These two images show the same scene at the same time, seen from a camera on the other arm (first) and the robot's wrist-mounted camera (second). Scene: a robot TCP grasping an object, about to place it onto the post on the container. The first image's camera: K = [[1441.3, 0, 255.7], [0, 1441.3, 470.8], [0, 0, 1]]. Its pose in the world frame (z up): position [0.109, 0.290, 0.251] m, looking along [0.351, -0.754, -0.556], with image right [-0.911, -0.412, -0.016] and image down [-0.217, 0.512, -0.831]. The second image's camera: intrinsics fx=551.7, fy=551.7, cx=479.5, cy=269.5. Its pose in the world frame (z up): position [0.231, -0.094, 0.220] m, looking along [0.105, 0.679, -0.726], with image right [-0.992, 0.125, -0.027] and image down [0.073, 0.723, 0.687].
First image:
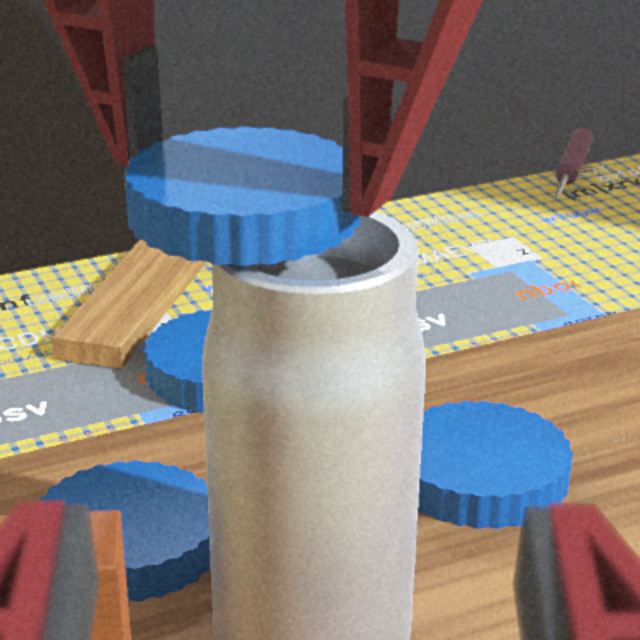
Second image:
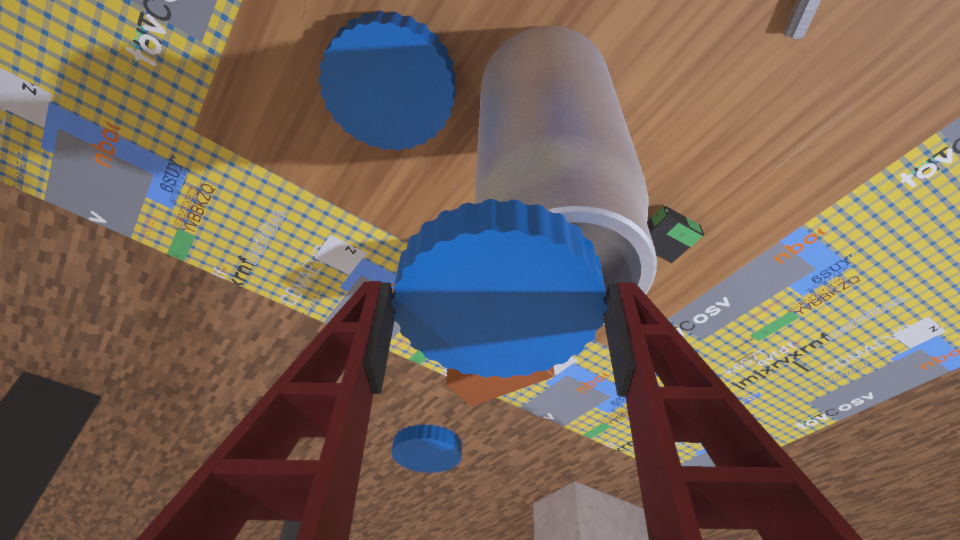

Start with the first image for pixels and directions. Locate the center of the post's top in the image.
[314, 242]
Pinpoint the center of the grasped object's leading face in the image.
[244, 215]
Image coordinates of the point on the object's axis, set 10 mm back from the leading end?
[243, 174]
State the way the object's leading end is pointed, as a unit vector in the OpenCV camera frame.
[0.01, 0.84, 0.55]
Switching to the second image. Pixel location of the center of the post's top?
[568, 277]
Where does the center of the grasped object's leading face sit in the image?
[498, 281]
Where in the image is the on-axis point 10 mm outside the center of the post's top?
[572, 305]
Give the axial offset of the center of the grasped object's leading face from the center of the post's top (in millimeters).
2
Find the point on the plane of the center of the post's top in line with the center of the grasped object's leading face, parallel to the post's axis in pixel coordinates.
[498, 275]
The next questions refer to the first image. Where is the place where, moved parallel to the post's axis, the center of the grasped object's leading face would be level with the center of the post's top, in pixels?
[244, 225]
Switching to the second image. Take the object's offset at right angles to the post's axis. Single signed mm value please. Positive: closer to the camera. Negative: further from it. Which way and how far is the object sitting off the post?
2
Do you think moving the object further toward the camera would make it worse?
Yes
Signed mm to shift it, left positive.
-19 mm
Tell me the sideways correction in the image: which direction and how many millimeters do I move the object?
Right, 19 mm
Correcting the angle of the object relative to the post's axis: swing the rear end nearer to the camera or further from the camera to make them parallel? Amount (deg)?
1 deg further
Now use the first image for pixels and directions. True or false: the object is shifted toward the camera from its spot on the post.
False
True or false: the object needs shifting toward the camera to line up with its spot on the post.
True
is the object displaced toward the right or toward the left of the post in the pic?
toward the left
